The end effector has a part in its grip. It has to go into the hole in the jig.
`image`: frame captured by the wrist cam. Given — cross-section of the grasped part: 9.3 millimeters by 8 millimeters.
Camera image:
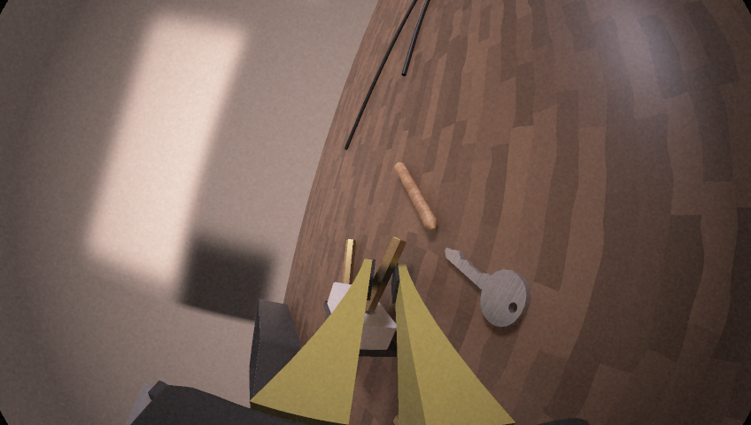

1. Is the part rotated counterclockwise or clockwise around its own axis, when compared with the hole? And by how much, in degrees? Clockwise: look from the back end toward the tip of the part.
Can't tell exactly from this view: somewhere between 39° clockwise and 9° clockwise. A closer look or another angle would help.
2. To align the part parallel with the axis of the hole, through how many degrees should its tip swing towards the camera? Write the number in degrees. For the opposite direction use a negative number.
-4
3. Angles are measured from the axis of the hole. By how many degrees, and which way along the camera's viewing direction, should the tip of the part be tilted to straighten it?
4° away from the camera
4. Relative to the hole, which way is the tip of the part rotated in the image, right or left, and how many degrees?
Left, 5 degrees
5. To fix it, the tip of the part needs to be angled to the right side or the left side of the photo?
It needs to be angled to the right side.
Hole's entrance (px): [366, 309]
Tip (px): [367, 308]
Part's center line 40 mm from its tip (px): [395, 247]
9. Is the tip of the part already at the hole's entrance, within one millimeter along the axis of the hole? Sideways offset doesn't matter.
Yes
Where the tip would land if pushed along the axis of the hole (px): [366, 309]
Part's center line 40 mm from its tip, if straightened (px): [389, 246]
